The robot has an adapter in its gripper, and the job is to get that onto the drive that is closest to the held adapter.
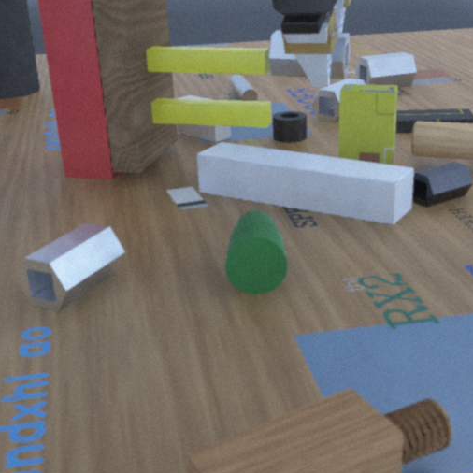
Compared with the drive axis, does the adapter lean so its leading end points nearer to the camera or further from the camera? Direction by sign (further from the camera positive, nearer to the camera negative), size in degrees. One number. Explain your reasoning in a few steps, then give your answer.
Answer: If it were straight, the adapter would be seen about 77° from end-on
It's seen about 77° from end-on
Its tail end leans 77 - 77 = 0°
Answer: 0
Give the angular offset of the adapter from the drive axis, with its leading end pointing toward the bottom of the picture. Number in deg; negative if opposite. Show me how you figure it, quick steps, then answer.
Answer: Leading end at [273, 52]
30 mm back along its center line: [324, 55]
If it were straight, that would be at [324, 53]
The difference has a component of 1.4 px toward the bottom of the picture
At about 1.85 px/mm, that's 1.4 / 1.85 = 0.8 mm
Its tail end leans asin(0.8 / 30) = 2° that way, so its leading end points toward the top of the picture
Answer: -2
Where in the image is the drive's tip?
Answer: [267, 61]
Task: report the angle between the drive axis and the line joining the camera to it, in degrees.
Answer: 77
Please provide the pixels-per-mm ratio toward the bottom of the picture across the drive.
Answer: 1.8
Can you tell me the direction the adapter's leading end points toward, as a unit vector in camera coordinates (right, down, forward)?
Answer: [-0.97, -0.11, 0.20]
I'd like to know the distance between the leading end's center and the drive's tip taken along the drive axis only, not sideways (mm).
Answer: 3.0
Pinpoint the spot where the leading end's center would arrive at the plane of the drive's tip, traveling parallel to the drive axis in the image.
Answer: [268, 52]
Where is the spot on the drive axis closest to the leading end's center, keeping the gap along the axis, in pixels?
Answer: [272, 61]
